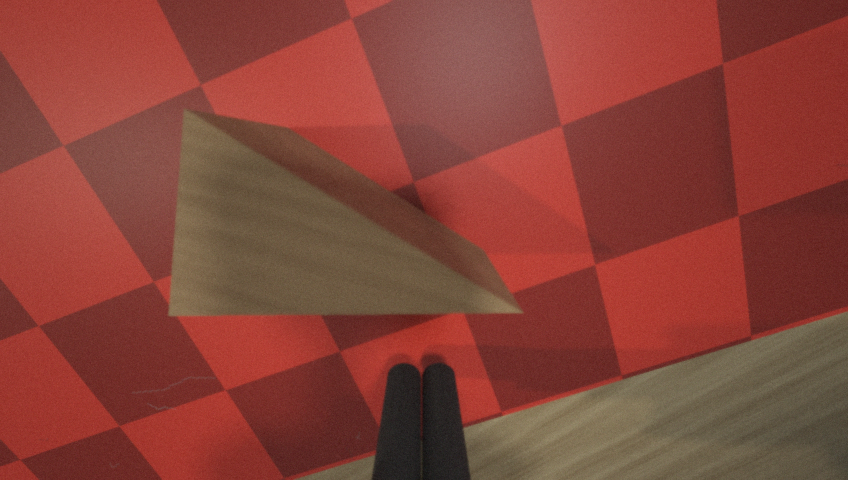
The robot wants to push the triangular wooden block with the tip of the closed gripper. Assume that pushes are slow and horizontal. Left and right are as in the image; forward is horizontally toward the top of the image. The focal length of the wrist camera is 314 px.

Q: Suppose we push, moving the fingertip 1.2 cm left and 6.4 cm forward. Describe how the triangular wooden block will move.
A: It slides, and turns counterclockwise by about 35° (seen from above).

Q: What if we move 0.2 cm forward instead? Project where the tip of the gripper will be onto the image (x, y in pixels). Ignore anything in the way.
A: (421, 373)
